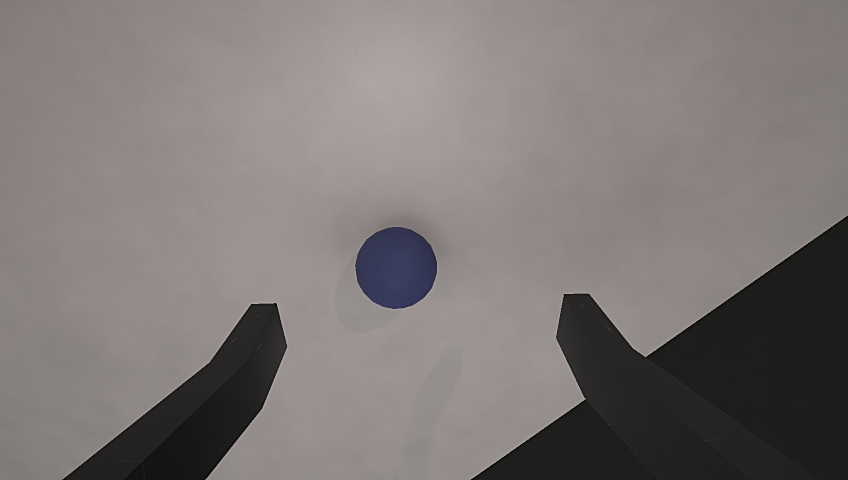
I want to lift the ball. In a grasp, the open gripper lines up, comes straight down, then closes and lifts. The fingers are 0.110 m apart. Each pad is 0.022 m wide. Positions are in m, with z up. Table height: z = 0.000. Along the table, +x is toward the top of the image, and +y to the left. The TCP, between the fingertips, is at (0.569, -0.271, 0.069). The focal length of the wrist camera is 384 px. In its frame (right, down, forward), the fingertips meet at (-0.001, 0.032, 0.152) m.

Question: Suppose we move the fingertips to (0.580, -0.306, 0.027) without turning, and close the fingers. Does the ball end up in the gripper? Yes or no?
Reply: No

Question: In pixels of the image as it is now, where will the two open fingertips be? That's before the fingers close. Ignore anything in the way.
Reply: (378, 249) and (607, 242)
